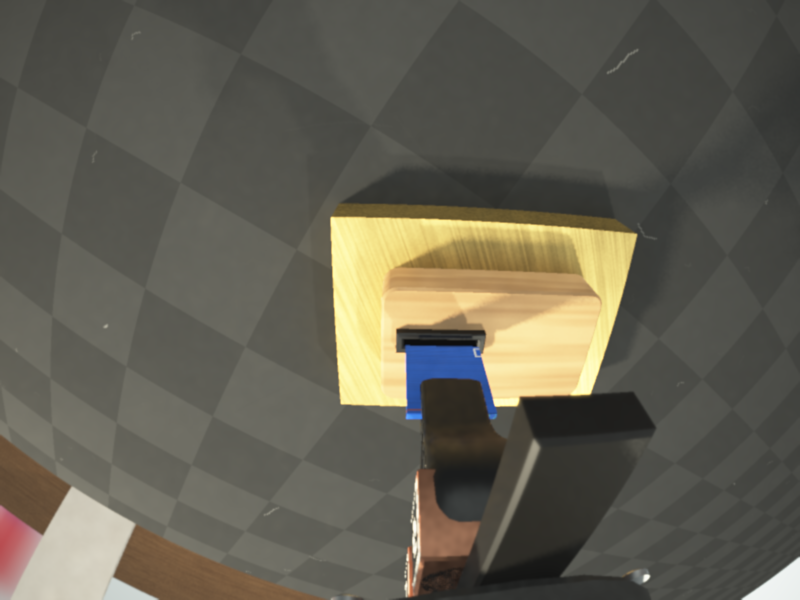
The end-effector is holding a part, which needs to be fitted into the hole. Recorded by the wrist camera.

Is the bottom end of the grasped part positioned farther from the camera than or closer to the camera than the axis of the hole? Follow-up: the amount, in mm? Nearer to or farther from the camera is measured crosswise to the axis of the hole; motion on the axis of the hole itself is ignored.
0 mm
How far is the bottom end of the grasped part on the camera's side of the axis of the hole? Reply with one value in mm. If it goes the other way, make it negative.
0
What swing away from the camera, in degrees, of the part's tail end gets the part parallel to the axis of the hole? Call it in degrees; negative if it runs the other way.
0
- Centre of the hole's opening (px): (441, 344)
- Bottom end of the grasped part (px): (442, 348)
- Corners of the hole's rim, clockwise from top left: (403, 339), (478, 341), (477, 348), (403, 347)
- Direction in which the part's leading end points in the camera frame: [0.00, -0.46, 0.89]
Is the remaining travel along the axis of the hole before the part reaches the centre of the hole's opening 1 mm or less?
No
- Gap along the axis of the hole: 3 mm
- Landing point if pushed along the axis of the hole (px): (441, 343)
